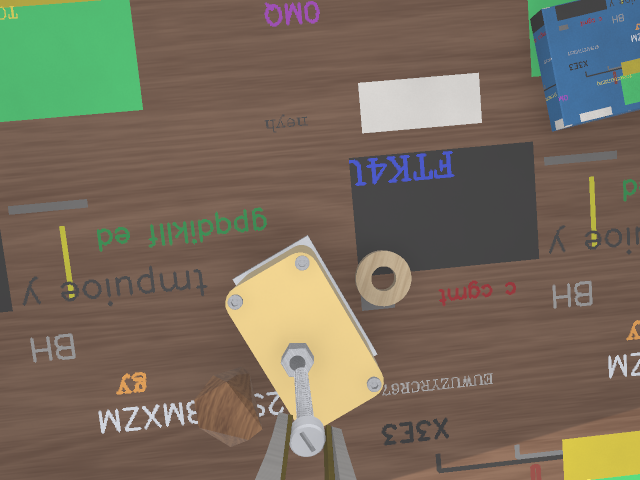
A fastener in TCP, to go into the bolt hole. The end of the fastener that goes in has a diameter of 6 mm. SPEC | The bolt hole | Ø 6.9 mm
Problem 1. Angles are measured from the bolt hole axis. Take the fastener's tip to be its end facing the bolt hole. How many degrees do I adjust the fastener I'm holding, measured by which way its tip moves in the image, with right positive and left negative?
4.1°
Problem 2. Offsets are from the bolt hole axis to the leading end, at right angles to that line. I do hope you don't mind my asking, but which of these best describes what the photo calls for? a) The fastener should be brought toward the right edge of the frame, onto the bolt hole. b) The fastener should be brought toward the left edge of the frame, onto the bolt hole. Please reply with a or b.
b
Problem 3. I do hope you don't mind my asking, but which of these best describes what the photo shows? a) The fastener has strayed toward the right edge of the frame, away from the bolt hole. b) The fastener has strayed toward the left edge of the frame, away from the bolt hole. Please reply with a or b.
a
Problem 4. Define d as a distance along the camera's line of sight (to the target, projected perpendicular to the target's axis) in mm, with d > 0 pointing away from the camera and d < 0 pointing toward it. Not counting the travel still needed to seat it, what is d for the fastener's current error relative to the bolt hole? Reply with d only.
2.9
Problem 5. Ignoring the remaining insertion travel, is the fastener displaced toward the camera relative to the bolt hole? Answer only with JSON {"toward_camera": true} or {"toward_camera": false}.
{"toward_camera": false}
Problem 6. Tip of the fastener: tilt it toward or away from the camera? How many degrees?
Away, 5.4°
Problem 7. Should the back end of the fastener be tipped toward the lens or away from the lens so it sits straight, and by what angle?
Toward the lens, 5.4°
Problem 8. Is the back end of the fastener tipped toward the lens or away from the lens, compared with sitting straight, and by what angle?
Away from the lens, 5.4°
